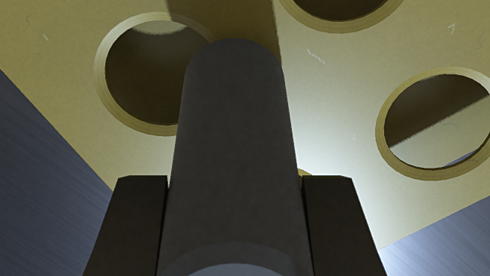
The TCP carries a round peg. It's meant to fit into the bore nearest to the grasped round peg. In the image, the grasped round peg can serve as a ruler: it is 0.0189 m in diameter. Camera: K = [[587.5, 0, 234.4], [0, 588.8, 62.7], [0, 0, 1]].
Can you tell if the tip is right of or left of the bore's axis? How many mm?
14 mm right
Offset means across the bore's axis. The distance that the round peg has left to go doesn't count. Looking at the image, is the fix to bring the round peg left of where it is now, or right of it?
The fix is to bring it left.
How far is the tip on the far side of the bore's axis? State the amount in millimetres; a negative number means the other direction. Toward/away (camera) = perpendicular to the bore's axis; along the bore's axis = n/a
-2
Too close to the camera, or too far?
Too close.
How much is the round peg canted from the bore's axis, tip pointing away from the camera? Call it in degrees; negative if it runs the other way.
-4.9
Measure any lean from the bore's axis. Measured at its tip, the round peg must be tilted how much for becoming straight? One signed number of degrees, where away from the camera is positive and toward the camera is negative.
+4.9°
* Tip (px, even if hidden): (234, 78)
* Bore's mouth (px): (162, 77)
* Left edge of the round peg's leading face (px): (193, 74)
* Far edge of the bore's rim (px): (158, 127)
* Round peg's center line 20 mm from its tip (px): (234, 142)
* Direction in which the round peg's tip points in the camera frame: [0.00, -0.49, 0.87]
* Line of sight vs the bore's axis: 26.5°
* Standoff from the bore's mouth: 1 mm
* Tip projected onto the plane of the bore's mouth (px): (234, 76)
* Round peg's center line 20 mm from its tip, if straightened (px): (235, 133)
